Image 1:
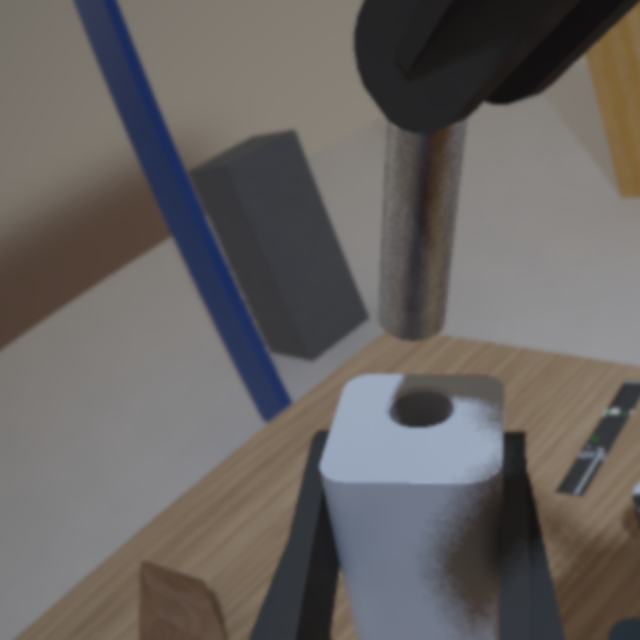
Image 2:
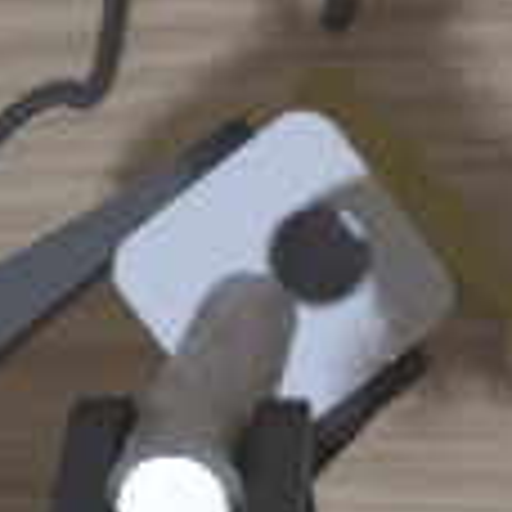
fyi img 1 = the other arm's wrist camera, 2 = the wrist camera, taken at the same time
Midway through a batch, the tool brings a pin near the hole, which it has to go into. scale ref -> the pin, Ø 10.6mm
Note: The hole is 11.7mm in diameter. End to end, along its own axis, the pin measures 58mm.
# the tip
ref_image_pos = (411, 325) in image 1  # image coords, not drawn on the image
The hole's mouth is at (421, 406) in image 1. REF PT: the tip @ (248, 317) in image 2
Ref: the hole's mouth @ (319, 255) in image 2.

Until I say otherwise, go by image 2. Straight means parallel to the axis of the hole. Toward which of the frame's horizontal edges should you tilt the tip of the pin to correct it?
Toward the bottom edge
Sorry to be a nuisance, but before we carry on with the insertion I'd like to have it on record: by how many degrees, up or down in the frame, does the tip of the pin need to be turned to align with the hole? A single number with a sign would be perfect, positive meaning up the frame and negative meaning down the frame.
-11.6°
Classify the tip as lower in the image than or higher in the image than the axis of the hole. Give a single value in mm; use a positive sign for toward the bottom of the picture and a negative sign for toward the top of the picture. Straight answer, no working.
+6
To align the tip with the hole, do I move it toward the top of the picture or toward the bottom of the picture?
up
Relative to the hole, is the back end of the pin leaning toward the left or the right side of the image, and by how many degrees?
Toward the left side, 1.6 degrees
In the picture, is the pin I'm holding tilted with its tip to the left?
No
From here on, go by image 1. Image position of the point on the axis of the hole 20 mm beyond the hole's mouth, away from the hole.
(413, 308)
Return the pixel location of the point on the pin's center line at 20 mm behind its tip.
(419, 215)
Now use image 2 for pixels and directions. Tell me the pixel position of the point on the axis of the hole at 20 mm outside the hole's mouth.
(312, 256)
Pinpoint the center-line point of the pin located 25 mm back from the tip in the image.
(222, 383)
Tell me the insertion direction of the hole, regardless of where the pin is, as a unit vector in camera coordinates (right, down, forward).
[-0.04, -0.07, 1.00]
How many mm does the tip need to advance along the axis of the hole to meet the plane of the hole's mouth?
22 mm
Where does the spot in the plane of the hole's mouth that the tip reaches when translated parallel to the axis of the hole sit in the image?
(262, 309)
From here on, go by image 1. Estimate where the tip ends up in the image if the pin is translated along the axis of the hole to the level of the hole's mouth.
(421, 437)
